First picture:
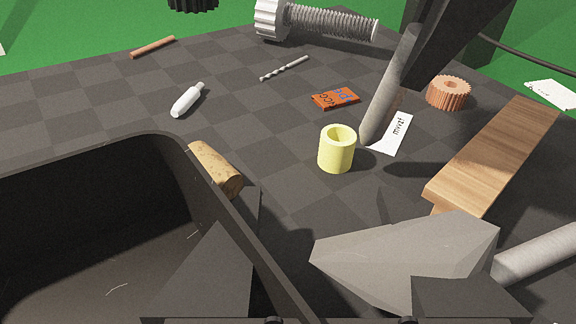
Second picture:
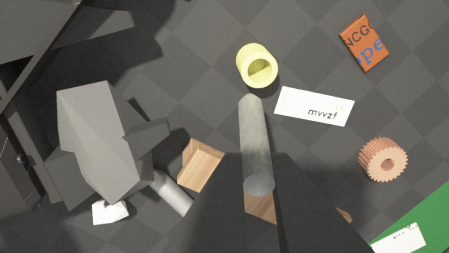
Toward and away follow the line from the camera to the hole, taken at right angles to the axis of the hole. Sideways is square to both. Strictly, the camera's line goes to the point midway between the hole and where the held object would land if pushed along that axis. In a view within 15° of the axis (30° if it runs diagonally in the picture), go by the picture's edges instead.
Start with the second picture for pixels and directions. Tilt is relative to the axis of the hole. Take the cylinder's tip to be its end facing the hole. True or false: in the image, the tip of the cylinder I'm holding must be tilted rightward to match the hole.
False

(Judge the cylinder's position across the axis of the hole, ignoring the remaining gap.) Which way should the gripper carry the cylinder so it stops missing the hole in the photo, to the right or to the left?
It should carry it to the right.

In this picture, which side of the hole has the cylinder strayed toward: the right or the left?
It has strayed toward the left.

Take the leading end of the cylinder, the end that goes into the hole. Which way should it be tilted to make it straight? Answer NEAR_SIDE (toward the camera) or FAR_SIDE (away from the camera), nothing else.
FAR_SIDE

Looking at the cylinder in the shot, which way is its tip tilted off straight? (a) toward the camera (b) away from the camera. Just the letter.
a

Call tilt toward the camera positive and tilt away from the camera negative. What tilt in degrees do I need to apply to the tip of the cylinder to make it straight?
-5°

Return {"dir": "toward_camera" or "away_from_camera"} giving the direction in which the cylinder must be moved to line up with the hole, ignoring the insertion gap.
{"dir": "toward_camera"}

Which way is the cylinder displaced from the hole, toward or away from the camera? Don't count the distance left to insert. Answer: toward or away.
away
